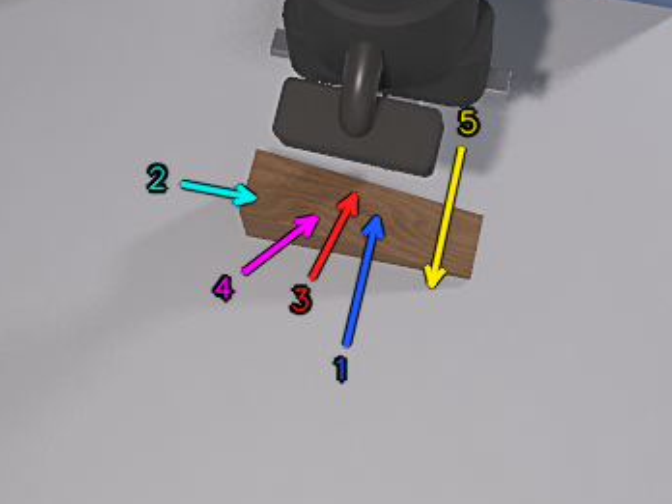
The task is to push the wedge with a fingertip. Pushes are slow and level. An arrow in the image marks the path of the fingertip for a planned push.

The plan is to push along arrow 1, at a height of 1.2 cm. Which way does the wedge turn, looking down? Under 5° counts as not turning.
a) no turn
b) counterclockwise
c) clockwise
b
